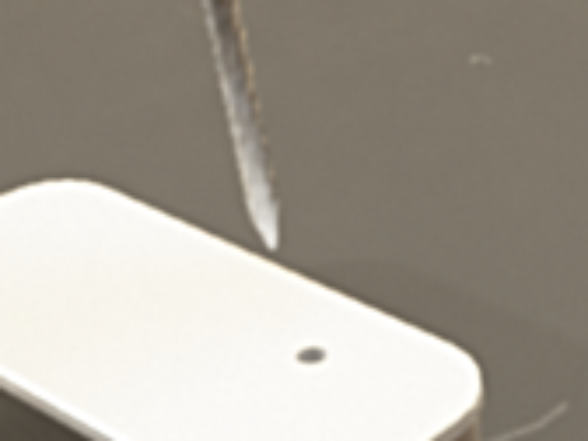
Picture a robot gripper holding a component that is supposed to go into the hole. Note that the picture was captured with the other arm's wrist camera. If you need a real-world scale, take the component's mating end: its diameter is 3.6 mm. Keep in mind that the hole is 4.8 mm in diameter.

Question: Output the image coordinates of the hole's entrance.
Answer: [311, 355]
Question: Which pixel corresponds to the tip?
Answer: [272, 247]
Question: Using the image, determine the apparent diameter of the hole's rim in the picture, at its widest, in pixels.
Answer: 36 px
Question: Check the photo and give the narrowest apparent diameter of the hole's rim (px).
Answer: 20 px
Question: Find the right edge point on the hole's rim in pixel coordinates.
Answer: [329, 352]
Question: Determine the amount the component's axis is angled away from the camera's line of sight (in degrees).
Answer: 55°
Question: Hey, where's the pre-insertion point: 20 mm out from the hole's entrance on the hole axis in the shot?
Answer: [292, 224]
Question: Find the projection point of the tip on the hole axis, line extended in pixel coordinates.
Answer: [295, 245]
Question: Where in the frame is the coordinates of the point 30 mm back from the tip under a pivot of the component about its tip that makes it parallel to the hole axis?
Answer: [238, 25]
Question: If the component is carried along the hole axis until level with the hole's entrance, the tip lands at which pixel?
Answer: [289, 357]
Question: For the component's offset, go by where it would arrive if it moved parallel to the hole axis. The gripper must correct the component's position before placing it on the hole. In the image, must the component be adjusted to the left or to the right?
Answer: To the right
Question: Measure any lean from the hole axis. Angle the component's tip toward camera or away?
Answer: toward
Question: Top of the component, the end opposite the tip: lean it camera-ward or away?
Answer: Away
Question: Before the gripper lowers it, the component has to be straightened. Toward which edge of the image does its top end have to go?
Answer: Right
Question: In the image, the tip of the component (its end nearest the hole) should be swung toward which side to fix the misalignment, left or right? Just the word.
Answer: left
